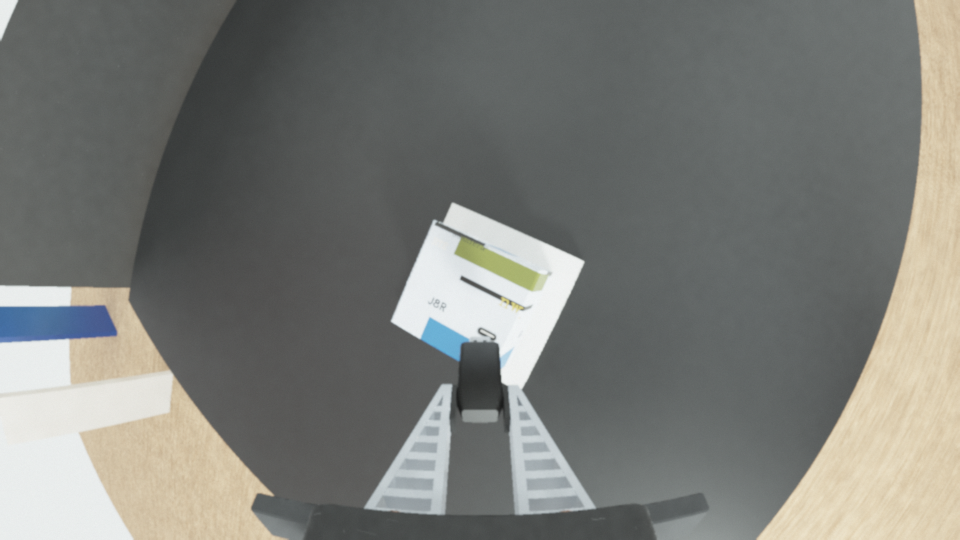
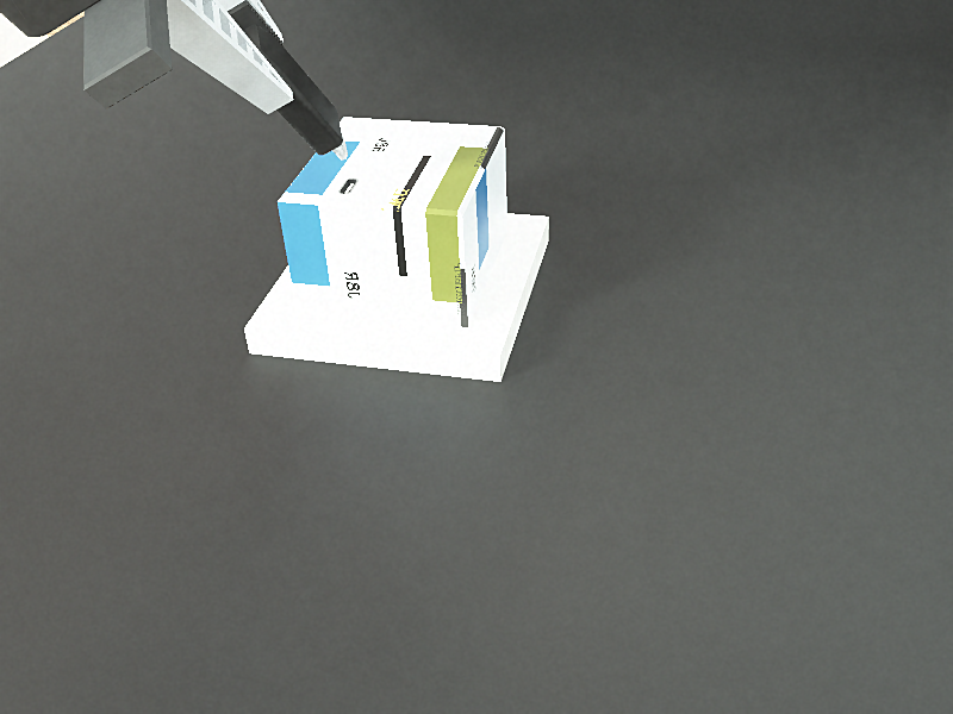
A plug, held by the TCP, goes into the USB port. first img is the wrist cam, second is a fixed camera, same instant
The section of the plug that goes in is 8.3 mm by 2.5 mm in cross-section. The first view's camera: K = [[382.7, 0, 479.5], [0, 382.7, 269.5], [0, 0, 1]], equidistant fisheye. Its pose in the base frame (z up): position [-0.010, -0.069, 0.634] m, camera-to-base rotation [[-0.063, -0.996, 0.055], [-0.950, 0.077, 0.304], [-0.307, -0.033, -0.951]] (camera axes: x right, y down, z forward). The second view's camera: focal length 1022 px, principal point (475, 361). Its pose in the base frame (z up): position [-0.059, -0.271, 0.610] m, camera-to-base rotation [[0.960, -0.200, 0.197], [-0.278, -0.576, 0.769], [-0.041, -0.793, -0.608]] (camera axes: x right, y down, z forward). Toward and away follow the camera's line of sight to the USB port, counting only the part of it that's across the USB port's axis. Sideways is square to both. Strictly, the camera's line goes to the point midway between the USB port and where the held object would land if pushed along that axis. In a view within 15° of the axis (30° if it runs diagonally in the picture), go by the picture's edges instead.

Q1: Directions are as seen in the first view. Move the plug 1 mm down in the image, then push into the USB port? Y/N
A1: No. That move goes the wrong way. Tilt the plug's back end 32.3° up in the image and 3.4° away from the camera, pivoting on its tip. Turn it 21.1° clockwise, as seen from its back end. Move the plug 1 mm up in the image. Then guide it straight in.
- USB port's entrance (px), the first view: (486, 334)
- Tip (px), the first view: (480, 338)
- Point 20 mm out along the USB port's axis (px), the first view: (471, 340)
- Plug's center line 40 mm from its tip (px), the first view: (480, 413)
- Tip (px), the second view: (342, 148)
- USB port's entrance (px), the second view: (348, 186)
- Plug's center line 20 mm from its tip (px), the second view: (299, 100)
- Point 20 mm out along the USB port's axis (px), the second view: (339, 116)
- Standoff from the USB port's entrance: 11 mm
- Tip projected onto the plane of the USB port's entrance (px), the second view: (347, 187)
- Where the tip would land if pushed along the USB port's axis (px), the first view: (488, 334)
